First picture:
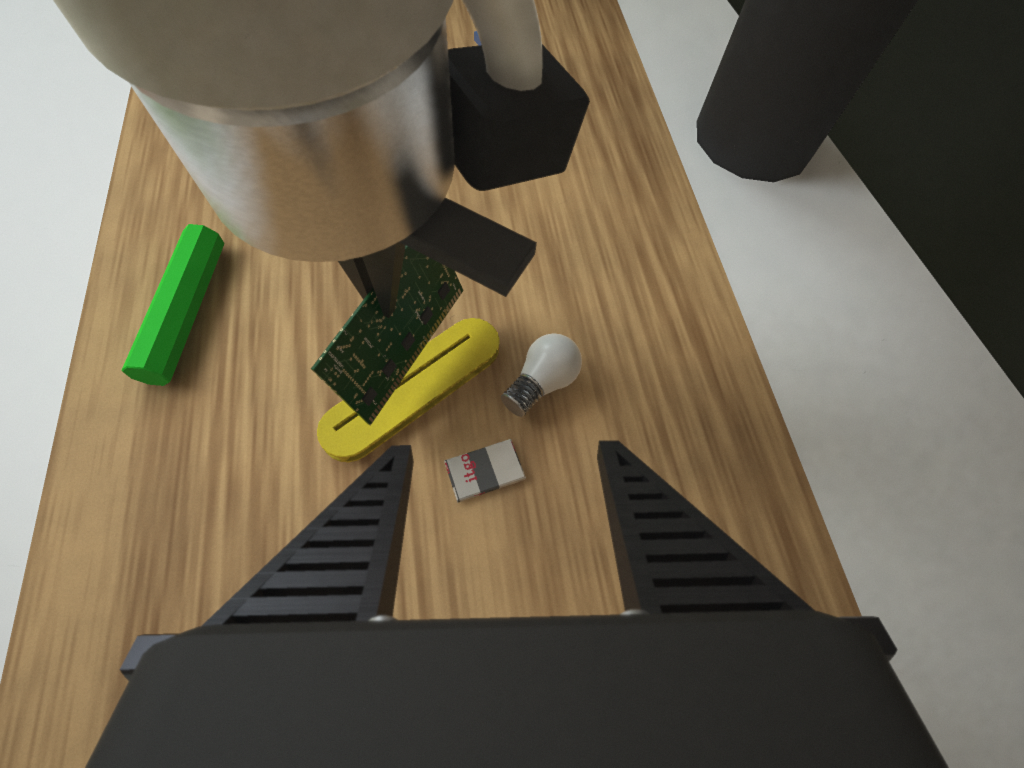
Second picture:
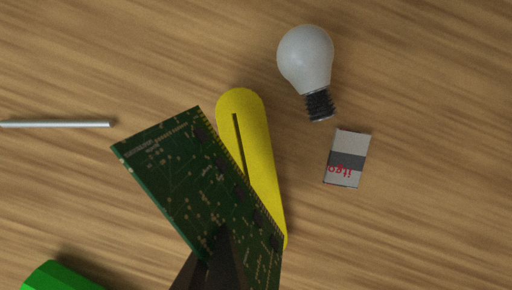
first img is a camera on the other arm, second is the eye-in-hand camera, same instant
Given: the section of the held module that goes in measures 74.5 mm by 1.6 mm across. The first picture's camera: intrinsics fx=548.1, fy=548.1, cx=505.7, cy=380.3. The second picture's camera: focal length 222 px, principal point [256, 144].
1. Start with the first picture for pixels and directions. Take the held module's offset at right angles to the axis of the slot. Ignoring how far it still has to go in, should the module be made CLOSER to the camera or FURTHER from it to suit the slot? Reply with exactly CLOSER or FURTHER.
CLOSER
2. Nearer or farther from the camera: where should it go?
nearer
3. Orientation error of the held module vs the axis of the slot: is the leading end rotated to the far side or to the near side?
Near side
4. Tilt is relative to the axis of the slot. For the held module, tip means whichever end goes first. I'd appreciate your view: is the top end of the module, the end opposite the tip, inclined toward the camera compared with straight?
No
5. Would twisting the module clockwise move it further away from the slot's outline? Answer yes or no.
No
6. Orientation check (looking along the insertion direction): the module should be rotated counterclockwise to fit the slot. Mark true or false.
False
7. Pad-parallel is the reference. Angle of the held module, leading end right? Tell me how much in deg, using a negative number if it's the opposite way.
16
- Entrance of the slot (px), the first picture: [405, 380]
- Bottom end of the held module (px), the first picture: [418, 354]
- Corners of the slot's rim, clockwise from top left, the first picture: [335, 425], [466, 335], [469, 338], [338, 429]
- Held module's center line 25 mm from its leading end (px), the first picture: [396, 321]
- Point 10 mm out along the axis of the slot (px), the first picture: [402, 369]
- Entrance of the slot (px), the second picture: [248, 183]
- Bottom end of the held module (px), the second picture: [243, 176]
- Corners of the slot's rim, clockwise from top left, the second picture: [232, 116], [236, 115], [262, 244], [259, 244]
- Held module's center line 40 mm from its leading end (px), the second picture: [210, 243]
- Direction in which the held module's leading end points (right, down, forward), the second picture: [0.19, -0.36, 0.91]
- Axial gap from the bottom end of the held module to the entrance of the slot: 14 mm
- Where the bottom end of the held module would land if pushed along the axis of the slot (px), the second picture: [245, 167]
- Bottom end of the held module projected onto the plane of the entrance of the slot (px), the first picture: [421, 369]
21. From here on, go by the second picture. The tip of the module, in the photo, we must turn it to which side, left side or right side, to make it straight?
left
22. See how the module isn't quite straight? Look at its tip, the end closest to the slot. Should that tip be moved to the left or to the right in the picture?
Left
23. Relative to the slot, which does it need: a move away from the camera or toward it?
away
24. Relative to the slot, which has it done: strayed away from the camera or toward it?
toward
